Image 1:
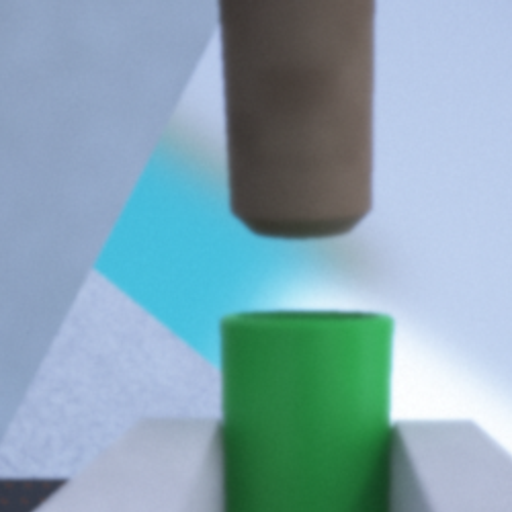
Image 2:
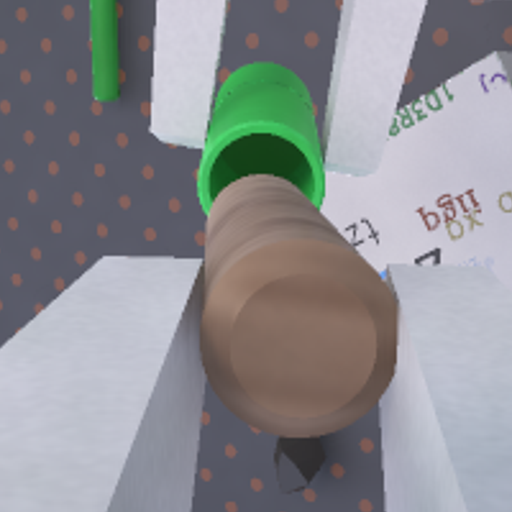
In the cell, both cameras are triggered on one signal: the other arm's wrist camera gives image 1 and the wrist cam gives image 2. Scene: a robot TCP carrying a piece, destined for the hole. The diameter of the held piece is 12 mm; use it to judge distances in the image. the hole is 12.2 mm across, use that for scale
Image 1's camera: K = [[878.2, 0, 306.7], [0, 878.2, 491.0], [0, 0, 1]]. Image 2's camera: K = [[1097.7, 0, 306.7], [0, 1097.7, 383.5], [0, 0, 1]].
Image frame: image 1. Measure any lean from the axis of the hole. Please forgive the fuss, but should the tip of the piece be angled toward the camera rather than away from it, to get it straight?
Yes

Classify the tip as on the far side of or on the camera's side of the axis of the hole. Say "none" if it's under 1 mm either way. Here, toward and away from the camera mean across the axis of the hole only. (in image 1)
far side

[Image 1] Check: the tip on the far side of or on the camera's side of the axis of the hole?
far side
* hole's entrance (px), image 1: [307, 314]
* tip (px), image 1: [301, 230]
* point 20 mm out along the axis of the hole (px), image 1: [307, 52]
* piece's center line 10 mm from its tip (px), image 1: [299, 101]
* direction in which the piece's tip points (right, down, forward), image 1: [0.02, 0.90, 0.44]
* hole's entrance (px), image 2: [261, 186]
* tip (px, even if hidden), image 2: [260, 228]
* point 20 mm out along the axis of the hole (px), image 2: [260, 238]
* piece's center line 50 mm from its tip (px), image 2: [291, 314]
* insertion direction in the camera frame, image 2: [-0.03, -0.42, 0.91]
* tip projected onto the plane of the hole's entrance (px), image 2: [261, 211]
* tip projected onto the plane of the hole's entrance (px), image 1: [301, 312]
